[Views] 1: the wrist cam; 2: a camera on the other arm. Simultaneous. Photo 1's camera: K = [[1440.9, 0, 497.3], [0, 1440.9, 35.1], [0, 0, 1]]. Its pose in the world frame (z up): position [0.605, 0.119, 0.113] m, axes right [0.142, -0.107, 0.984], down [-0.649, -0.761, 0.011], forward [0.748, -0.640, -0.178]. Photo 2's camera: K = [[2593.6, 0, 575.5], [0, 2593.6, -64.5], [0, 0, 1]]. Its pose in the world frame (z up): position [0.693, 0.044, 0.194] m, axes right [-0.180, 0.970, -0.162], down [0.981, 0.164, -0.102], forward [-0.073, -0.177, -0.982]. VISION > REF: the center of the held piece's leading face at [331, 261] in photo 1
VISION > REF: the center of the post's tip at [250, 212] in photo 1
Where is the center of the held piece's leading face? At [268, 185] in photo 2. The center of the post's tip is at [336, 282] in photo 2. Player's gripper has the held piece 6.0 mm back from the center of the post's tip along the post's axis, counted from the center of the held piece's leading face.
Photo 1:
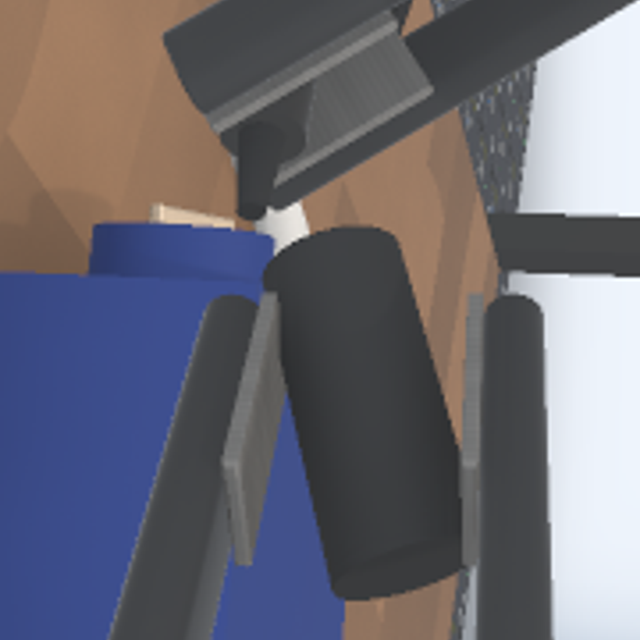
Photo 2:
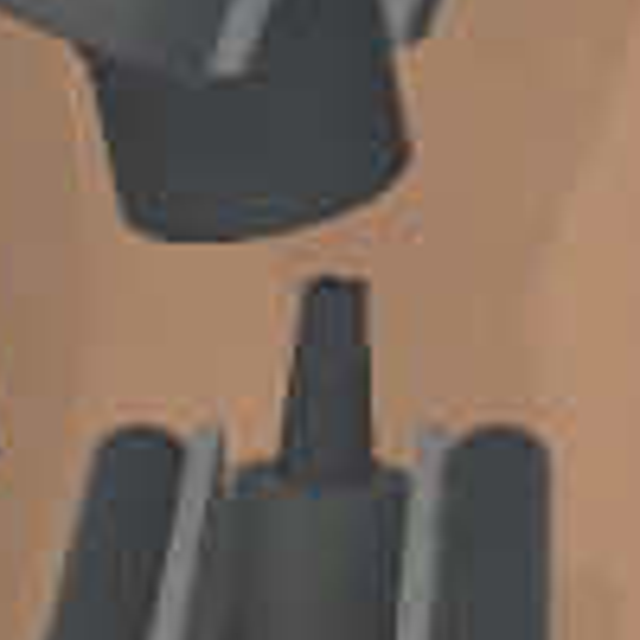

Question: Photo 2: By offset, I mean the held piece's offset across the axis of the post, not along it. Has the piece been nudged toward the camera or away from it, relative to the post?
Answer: Toward it

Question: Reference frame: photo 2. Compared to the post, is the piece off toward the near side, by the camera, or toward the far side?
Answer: Toward the near side, 8.2 mm.

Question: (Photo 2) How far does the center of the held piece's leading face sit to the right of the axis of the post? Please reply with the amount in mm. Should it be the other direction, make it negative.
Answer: -3.7

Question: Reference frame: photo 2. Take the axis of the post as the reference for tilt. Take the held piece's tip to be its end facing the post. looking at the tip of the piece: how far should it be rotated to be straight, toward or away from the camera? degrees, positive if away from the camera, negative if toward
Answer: -13°
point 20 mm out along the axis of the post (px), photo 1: [224, 379]
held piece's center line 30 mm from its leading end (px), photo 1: [404, 546]
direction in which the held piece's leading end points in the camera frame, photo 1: [-0.29, -0.78, 0.56]
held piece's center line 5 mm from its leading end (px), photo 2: [248, 91]
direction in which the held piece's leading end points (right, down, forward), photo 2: [0.16, 0.95, 0.27]
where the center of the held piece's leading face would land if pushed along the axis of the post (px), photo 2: [260, 307]
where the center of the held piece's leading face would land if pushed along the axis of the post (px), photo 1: [336, 214]

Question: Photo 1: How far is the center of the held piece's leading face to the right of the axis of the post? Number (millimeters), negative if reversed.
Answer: 8.9
